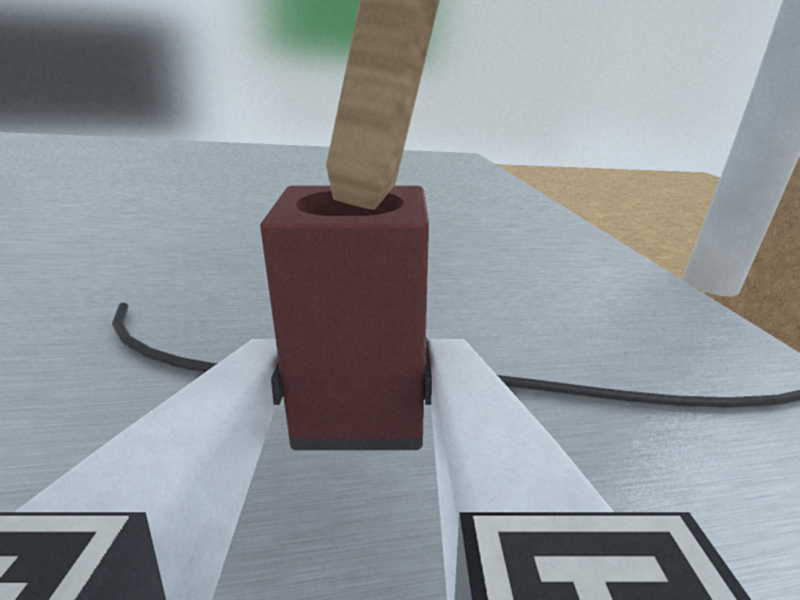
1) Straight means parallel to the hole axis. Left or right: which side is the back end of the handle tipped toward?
Right
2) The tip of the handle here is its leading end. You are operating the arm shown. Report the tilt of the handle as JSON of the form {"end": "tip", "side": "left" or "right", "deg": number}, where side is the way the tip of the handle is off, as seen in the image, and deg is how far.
{"end": "tip", "side": "left", "deg": 15}
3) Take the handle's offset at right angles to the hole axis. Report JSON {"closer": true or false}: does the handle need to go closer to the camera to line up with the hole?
{"closer": false}
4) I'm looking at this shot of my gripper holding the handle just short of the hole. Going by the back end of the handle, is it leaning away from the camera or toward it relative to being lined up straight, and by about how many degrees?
Away from the camera, 13°
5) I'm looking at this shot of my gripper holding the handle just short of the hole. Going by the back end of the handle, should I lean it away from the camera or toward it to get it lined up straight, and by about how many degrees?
Toward the camera, 13°
